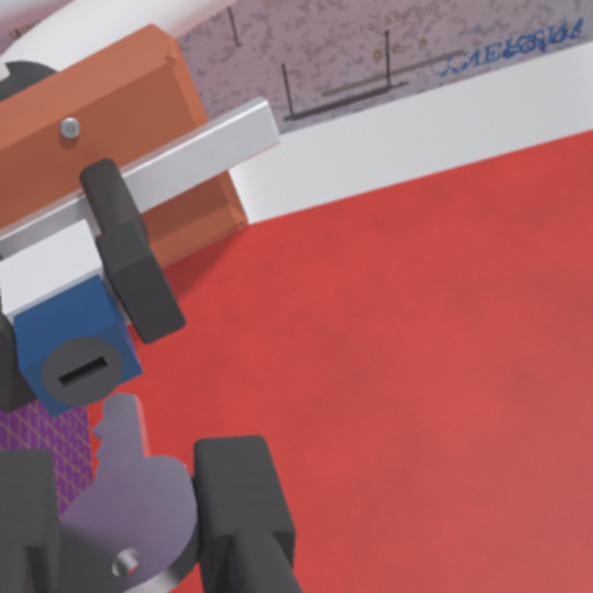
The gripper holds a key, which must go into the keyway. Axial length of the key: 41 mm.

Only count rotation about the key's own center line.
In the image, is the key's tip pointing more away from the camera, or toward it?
away
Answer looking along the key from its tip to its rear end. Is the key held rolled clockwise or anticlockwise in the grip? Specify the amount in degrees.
clockwise, 28°
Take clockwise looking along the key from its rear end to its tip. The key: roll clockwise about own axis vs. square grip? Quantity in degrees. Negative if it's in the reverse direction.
-28
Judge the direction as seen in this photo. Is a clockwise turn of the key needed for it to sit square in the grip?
yes
